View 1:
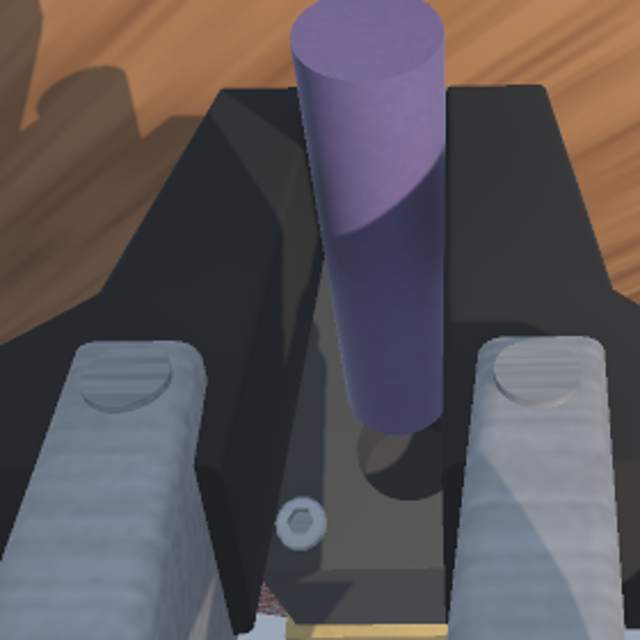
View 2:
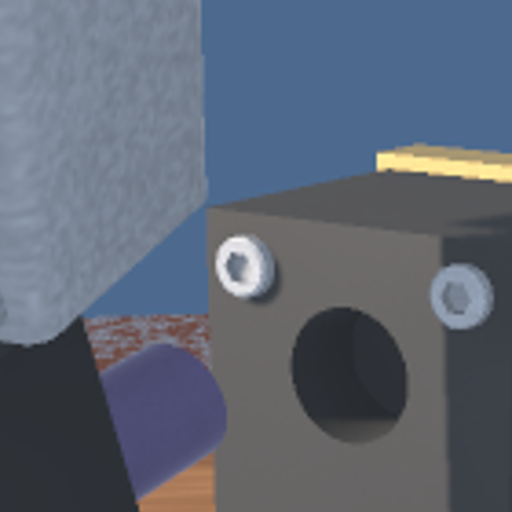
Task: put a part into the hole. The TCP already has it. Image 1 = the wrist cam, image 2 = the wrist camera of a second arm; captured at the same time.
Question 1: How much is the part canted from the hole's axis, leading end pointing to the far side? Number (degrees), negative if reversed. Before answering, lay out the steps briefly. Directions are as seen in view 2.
Leading end at (176, 401)
10 mm back along its center line: (106, 443)
If it were straight, that would be at (105, 426)
The difference has a component of 5.9 px to the far side
At about 8.5 px/mm, that's 5.9 / 8.5 = 0.7 mm
Its tail end leans asin(0.7 / 10) = 4° that way, so its leading end points to the near side
Answer: -4
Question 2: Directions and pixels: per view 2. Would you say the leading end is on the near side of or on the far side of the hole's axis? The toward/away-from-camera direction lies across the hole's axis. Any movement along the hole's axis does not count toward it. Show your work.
View 2: leading end at (176, 401), hole at (348, 376)
View 1: leading end at (399, 388), hole at (410, 446)
Let g be the gap along the axis, d the offset away from view 2's camera, and s the offset downward in view 2
s ≈ -3.3 mm
In view 2 it looks 15.5 mm out along the axis: 0.58 g + 0.81 d + 0.01 s = 15.5
In view 1 it looks -0.4 mm across the axis (right is positive): 0.97 d - 0.26 s = -0.4
Solving: g = 28.6 mm, d = -1.3 mm
Answer: near side
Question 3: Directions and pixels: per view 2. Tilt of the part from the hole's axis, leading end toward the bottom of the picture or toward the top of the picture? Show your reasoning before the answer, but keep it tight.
Leading end at (176, 401)
10 mm back along its center line: (106, 443)
If it were straight, that would be at (105, 426)
The difference has a component of 17.2 px toward the bottom of the picture
At about 11.59 px/mm, that's 17.2 / 11.59 = 1.5 mm
Its tail end leans asin(1.5 / 10) = 9° that way, so its leading end points toward the top of the picture
Answer: up
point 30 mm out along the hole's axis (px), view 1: (397, 352)
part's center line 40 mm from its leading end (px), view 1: (374, 113)
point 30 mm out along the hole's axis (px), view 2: (168, 442)
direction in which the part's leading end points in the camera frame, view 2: [0.48, -0.45, 0.76]
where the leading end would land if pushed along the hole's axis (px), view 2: (347, 342)
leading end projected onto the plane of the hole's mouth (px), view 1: (411, 472)
